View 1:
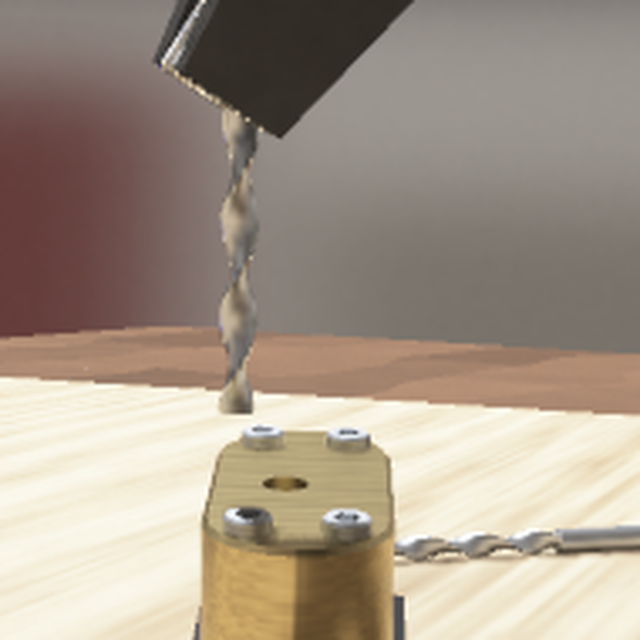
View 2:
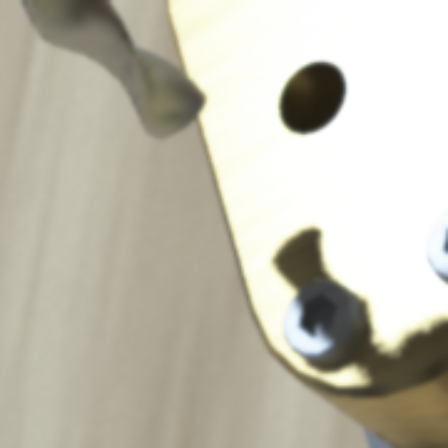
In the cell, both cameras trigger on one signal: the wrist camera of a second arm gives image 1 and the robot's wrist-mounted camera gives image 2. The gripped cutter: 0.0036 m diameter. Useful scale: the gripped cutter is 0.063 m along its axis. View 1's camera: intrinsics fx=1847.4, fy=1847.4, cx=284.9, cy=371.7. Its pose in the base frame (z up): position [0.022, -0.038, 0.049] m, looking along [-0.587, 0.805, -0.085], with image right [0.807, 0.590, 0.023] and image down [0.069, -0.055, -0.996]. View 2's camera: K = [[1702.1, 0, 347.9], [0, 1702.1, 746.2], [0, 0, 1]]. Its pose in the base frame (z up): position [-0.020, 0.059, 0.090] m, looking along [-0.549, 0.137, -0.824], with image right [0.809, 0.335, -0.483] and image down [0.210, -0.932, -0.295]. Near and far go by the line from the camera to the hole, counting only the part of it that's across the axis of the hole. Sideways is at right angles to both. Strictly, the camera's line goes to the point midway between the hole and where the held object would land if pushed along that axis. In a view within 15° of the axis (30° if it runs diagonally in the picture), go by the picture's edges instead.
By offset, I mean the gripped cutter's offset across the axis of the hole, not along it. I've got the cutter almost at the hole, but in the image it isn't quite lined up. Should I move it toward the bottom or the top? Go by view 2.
top
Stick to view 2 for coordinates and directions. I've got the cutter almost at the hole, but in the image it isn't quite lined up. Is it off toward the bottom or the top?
bottom
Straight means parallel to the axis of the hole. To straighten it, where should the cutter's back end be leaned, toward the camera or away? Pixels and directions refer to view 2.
It should be leaned toward the camera.
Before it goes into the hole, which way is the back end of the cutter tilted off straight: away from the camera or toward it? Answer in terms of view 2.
The back end is tilted 2° away from the camera.
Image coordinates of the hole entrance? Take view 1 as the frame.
[285, 483]
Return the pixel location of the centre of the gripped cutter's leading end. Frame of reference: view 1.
[235, 412]
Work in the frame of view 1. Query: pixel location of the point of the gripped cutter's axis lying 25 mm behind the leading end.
[241, 144]
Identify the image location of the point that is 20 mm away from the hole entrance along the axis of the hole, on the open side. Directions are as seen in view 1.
[289, 279]
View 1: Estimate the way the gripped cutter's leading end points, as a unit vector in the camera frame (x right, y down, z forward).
[-0.03, 0.98, 0.21]
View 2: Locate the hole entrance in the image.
[312, 97]
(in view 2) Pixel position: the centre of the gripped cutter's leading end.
[180, 116]
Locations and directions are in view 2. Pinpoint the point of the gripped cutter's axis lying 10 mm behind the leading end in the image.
[66, 9]
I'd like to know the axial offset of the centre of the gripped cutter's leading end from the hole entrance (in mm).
8 mm
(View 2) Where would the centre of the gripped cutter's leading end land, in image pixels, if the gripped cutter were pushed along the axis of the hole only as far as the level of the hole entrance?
[254, 182]
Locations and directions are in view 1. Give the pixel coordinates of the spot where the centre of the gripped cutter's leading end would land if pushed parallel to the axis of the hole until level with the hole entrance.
[234, 492]
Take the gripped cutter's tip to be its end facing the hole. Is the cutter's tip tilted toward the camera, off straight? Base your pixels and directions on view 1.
Yes.
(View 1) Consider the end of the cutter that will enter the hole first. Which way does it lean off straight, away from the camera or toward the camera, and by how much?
Toward the camera, 2°
